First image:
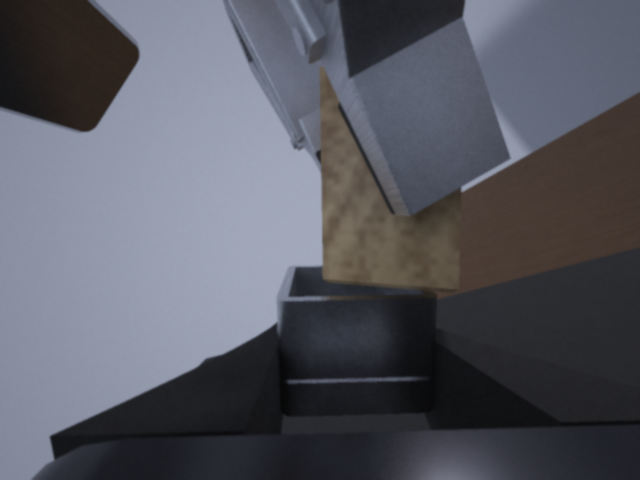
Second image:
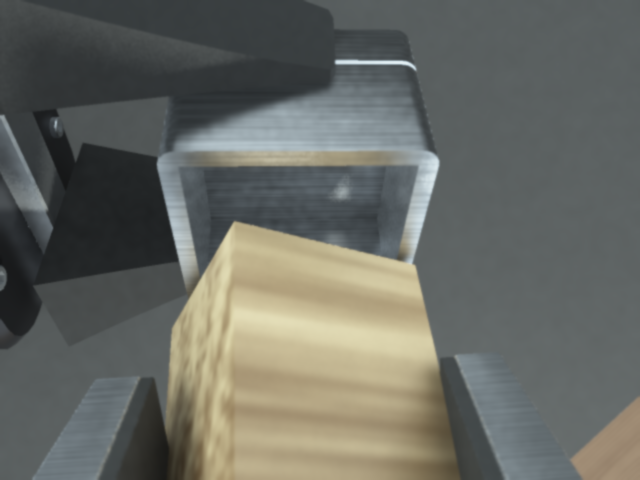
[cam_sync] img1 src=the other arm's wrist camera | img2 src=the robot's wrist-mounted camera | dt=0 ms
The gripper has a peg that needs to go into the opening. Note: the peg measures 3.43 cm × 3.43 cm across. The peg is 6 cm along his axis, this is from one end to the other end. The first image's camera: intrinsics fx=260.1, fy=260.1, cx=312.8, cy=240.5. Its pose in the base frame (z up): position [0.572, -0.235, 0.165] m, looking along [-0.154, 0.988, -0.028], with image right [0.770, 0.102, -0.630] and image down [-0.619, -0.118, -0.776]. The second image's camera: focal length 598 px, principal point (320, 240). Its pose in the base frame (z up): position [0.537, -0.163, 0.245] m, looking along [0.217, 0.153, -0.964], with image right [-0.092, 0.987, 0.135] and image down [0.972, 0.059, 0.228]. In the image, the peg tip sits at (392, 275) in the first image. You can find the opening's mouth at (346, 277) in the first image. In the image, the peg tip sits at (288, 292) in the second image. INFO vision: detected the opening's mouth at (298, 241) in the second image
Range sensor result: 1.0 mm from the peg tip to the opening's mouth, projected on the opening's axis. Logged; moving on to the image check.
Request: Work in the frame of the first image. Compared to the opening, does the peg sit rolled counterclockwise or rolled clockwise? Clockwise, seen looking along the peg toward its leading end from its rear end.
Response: clockwise
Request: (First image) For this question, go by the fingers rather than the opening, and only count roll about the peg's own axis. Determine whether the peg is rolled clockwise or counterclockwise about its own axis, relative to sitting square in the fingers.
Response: clockwise
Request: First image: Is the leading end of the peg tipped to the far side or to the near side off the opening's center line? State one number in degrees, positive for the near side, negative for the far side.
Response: 2.3
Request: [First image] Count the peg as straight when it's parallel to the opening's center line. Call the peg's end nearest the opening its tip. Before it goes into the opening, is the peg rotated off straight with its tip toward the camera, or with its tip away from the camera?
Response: It's rotated with its tip toward the camera.
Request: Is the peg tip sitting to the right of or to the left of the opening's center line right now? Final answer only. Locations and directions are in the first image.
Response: right
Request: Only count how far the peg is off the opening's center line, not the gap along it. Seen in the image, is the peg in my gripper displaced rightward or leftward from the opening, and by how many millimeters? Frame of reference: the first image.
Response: Rightward, 14.3 mm
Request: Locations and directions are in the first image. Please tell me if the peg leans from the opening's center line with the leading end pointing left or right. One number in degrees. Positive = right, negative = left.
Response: 0.5
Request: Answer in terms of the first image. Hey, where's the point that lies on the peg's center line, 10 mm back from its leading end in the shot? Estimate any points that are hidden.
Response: (392, 244)
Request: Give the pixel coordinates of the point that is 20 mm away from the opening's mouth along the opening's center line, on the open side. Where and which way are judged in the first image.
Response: (346, 216)
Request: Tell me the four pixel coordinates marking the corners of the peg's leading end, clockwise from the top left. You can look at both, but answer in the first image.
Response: (328, 282), (356, 264), (444, 269), (452, 292)
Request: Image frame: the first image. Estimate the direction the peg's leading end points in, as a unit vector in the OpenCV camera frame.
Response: [0.02, 1.00, 0.08]
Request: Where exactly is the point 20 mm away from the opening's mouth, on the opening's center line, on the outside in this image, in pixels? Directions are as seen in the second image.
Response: (302, 345)
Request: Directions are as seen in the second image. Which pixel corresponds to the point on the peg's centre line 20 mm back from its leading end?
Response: (295, 392)
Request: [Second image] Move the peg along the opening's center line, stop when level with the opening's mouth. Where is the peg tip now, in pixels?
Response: (288, 288)
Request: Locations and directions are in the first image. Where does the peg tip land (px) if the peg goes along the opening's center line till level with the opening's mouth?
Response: (392, 278)
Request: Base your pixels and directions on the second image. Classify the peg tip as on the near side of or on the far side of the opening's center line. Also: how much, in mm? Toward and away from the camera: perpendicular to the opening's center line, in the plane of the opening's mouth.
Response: far side, 14.3 mm
